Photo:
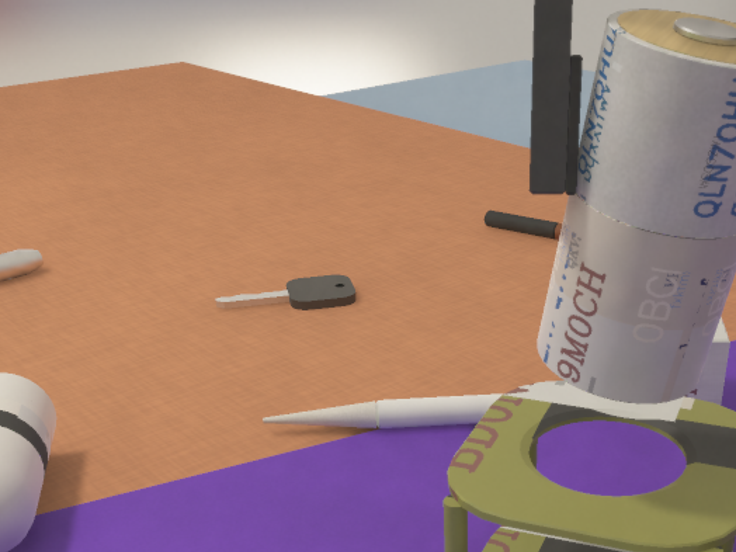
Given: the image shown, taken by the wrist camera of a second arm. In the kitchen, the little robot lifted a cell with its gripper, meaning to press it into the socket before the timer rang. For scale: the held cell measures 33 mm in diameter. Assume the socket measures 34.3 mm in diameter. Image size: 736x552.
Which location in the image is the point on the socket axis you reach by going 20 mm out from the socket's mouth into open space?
(614, 366)
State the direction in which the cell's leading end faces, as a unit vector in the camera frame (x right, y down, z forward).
[-0.14, 0.77, 0.62]
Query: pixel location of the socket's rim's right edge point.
(687, 455)
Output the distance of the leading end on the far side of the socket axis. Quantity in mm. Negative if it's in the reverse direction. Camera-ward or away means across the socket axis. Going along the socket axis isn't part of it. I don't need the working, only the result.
-5.9
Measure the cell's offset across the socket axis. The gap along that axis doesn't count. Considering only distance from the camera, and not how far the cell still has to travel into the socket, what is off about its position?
It is too close to the camera
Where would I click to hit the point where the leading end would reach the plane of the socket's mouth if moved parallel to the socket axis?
(609, 463)
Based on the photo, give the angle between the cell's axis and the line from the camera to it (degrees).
61°
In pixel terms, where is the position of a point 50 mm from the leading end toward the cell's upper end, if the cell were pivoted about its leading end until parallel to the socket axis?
(639, 94)
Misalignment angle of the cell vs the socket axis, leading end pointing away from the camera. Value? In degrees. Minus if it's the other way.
4
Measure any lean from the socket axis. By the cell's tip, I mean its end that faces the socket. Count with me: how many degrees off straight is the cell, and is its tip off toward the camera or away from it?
4 degrees, away from the camera.
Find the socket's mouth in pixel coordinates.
(607, 449)
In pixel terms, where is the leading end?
(617, 358)
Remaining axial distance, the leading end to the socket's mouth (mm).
24.4 mm
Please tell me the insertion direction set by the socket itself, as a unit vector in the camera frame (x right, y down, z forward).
[0.01, 0.84, 0.54]
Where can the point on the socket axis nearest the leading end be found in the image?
(615, 346)
